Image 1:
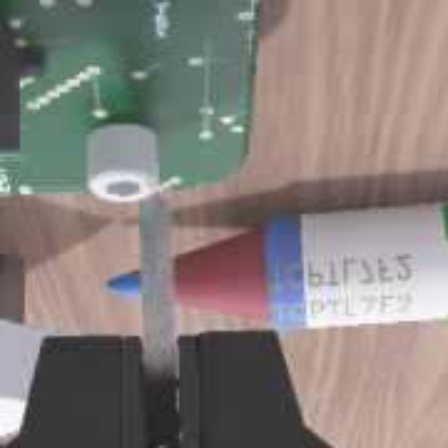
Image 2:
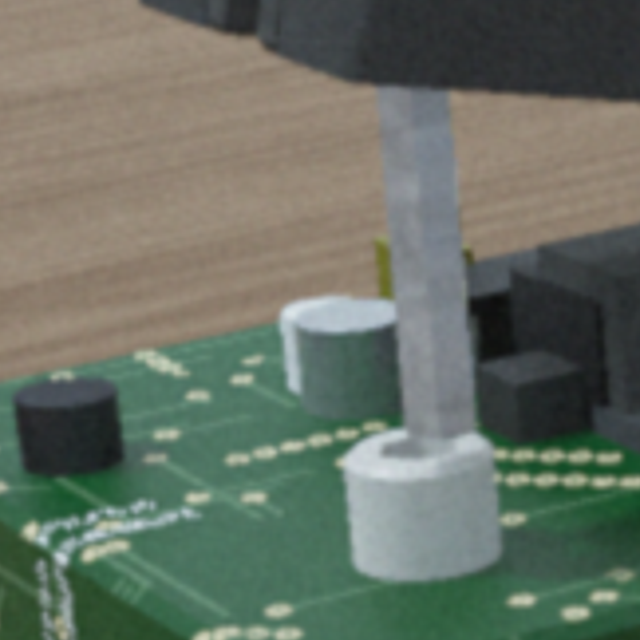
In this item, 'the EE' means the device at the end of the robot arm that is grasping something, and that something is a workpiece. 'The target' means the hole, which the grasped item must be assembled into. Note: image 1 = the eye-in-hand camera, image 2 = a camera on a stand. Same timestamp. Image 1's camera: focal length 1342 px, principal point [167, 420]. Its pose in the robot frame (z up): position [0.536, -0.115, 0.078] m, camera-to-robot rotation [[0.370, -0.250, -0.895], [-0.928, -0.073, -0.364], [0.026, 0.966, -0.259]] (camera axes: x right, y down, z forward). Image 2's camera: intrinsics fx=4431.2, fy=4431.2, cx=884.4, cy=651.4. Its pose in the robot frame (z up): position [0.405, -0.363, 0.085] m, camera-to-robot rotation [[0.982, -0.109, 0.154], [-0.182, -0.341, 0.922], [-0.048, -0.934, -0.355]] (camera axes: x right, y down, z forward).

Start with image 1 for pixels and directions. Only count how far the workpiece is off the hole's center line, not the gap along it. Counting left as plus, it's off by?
-3 mm
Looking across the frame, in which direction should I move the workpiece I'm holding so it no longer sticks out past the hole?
To the left.
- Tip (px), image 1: [154, 203]
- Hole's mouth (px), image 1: [123, 188]
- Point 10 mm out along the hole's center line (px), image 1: [125, 279]
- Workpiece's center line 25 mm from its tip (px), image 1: [163, 438]
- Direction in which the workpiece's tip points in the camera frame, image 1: [-0.03, -0.97, 0.26]
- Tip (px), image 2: [441, 430]
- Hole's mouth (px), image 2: [418, 447]
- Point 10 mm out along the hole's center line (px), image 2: [400, 246]
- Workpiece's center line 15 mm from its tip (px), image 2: [415, 122]
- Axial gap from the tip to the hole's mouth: 2 mm
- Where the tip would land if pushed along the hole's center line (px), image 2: [444, 464]
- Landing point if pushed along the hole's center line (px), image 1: [154, 188]
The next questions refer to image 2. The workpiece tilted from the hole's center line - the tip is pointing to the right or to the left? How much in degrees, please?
Left, 0.3 degrees
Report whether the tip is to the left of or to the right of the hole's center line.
Right
